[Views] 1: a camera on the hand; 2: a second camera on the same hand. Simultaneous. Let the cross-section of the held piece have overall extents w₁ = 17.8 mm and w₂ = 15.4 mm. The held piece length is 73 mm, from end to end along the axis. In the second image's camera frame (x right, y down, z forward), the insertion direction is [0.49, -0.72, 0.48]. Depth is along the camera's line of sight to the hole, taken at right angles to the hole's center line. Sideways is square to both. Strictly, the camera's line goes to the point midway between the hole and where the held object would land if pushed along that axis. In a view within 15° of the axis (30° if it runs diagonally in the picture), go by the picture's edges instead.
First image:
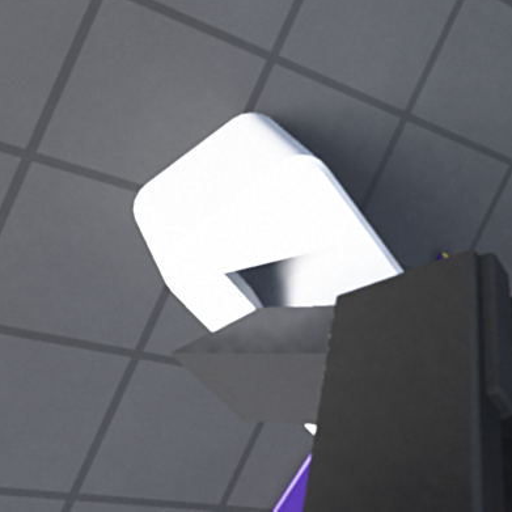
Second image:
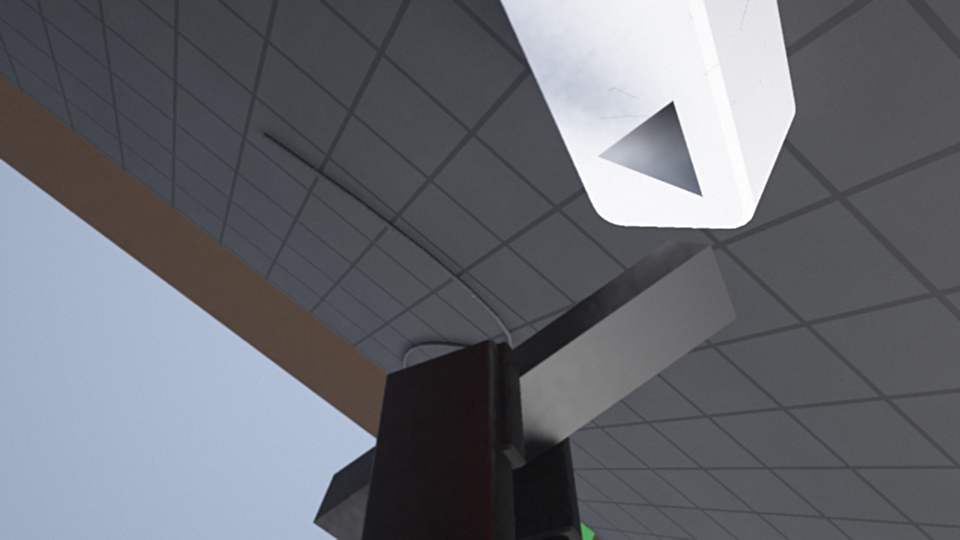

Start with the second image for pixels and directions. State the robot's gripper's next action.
Swing the held piece's back end 27 degrees to the right and 22 degrees nearer to the camera, pivoting on its tip. Shift the held piece 16 mm to the left. Then slide it straight in.
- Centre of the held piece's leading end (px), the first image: (225, 359)
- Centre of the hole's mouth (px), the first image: (284, 288)
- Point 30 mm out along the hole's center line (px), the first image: (345, 371)
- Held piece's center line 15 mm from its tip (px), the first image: (292, 360)
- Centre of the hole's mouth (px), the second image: (656, 153)
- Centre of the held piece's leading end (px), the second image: (704, 267)
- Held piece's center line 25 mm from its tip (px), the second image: (580, 354)
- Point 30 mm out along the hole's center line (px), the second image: (590, 269)
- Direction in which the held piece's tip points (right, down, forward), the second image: [0.82, -0.57, 0.00]
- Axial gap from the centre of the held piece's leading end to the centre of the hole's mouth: 19 mm
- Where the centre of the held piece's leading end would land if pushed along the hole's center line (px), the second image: (738, 190)
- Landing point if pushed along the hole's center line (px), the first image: (196, 304)
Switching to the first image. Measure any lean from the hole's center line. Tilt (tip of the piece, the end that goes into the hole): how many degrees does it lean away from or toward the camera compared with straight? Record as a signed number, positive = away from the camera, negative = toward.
8°
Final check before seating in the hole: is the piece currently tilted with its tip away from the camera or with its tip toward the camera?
It is tilted with its tip 8° away from the camera.
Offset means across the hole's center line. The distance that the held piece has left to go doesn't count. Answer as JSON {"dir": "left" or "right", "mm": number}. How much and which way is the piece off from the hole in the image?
{"dir": "left", "mm": 14}
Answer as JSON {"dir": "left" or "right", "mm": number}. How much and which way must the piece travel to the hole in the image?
{"dir": "right", "mm": 14}
